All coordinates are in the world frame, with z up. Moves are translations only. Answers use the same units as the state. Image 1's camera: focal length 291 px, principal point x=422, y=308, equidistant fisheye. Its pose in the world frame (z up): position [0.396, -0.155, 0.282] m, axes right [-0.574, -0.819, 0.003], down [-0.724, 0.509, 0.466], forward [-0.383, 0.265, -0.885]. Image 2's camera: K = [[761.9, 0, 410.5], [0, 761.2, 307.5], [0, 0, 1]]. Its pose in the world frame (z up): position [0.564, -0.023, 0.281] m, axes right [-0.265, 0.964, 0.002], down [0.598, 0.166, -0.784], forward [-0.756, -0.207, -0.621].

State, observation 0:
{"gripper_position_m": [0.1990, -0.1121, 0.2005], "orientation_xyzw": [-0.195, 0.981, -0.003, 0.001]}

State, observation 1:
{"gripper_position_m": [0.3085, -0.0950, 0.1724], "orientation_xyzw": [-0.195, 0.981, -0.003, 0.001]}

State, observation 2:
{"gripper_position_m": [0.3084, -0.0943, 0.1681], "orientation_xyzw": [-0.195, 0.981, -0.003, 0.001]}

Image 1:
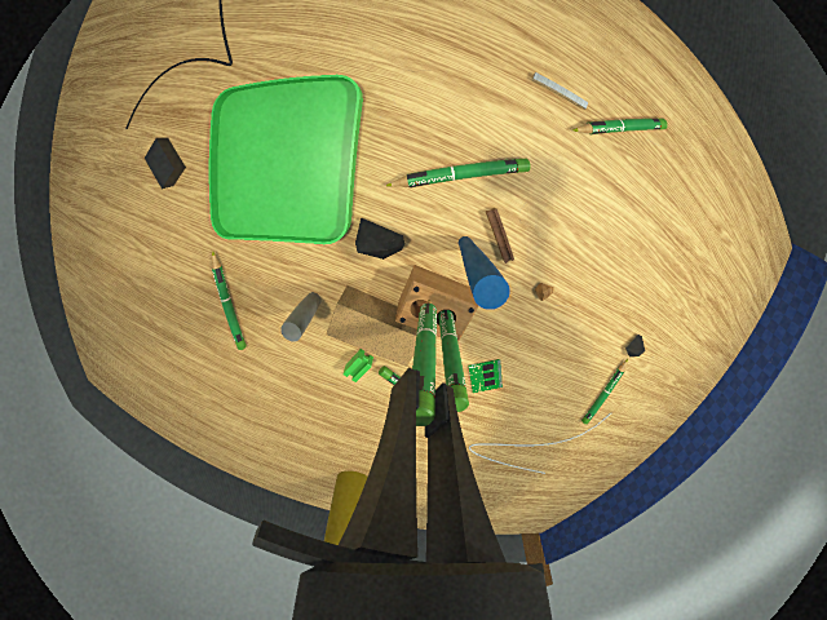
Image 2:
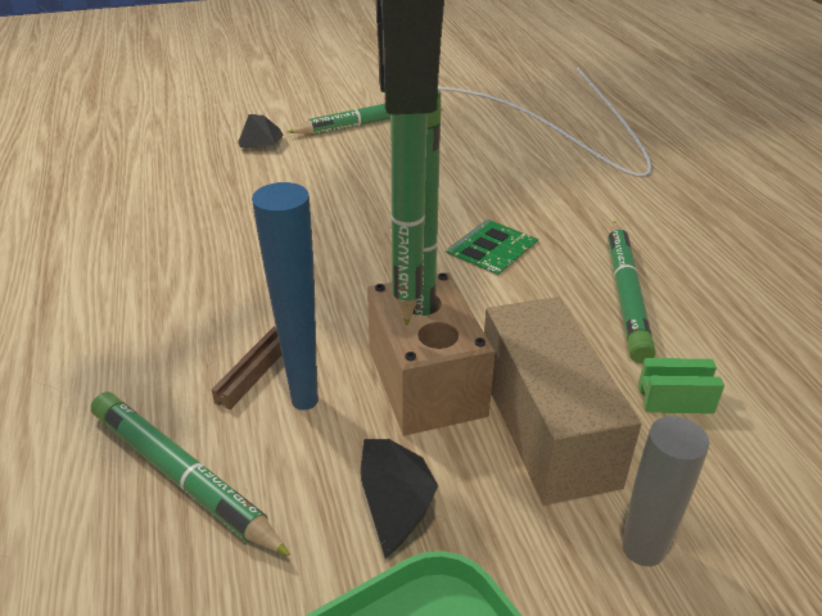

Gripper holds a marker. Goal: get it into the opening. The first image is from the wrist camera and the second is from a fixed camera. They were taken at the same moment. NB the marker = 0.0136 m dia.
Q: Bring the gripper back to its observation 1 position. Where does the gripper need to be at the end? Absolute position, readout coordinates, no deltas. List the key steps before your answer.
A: Now at [0.3084, -0.0943, 0.1681]
Move by [0.0001, -0.0007, 0.0043]
x: 0.3084 + 0.0001 = 0.3085
y: -0.0943 - 0.0007 = -0.0950
z: 0.1681 + 0.0043 = 0.1724
Answer: [0.3085, -0.0950, 0.1724]
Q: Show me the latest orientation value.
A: [-0.195, 0.981, -0.003, 0.001]
